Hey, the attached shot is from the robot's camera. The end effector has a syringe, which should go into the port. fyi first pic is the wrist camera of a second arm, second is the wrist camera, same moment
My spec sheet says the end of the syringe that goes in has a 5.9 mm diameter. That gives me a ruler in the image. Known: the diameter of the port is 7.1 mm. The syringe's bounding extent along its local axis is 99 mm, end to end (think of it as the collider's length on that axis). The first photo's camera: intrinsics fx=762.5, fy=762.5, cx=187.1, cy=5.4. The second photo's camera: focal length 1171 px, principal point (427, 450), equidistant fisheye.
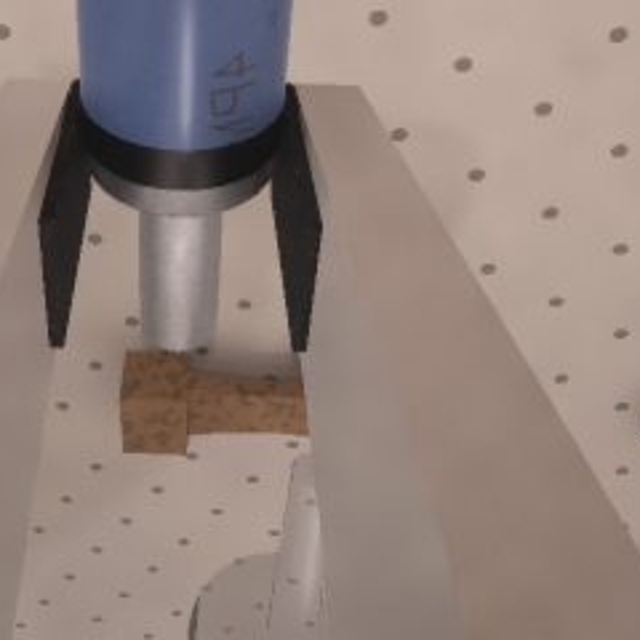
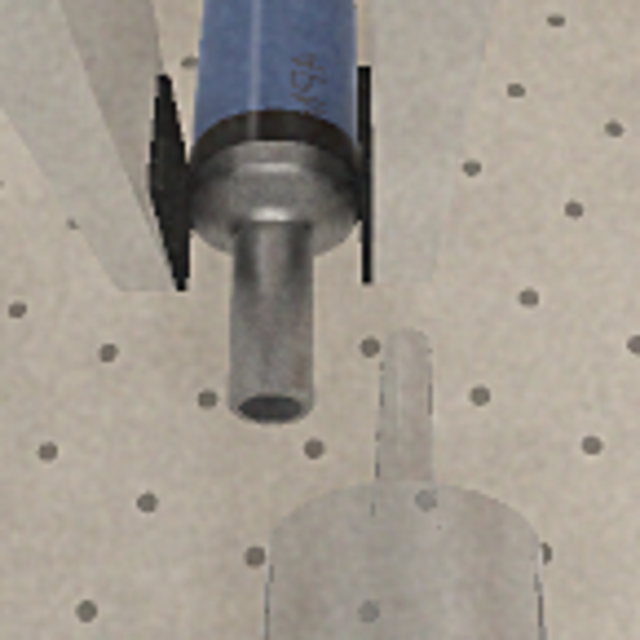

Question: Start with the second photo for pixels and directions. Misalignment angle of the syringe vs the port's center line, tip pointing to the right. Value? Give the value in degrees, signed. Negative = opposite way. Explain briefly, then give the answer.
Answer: Tip at (406, 345)
20 mm back along its center line: (404, 518)
If it were straight, that would be at (416, 540)
The difference has a component of 13.7 px to the left
At about 11.26 px/mm, that's 13.7 / 11.26 = 1.2 mm
Its back end leans asin(1.2 / 20) = 3° that way, so its tip points to the right
Answer: 3
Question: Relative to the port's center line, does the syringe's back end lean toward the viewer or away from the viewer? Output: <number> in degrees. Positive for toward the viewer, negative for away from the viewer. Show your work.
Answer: If it were straight, the syringe would be seen about 62° from end-on
It's seen about 48° from end-on
Its back end leans 62 - 48 = 14° toward the viewer, so its tip points away from the viewer
Answer: 14
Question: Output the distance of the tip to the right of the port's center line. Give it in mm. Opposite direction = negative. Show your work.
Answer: Tip at (406, 345), port at (271, 408)
Gap along the axis ≈ 2.0 mm
Pushed straight in, it lands at (405, 327)
Its miss has a component of 135.8 px to the right
Scale that way ≈ 9.56 px/mm
Offset = 135.8 / 9.56 = 14.2 mm
Answer: 14.2
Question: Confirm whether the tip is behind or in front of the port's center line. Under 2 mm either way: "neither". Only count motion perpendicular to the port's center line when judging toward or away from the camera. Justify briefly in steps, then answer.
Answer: The second photo: tip at (406, 345), port at (271, 408)
The first photo: tip at (314, 470), port at (178, 320)
Let g be the gap along the axis, d the offset away from the second photo's camera, and s the offset to the right in the second photo
s ≈ 14.2 mm
In the second photo it looks -6.3 mm out along the axis: 0.9 g + 0.43 d - 0.03 s = -6.3
In the first photo it looks 14.4 mm out along the axis: 0.66 g - 0.75 d - 0.02 s = 14.4
Solving: g = 2.0 mm, d = -17.8 mm
Answer: In front
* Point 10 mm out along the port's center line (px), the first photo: (177, 375)
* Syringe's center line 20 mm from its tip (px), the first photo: (294, 619)
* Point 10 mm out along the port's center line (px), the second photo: (270, 492)
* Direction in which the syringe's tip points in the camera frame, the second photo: [0.00, -0.81, 0.59]
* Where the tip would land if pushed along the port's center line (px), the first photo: (316, 458)
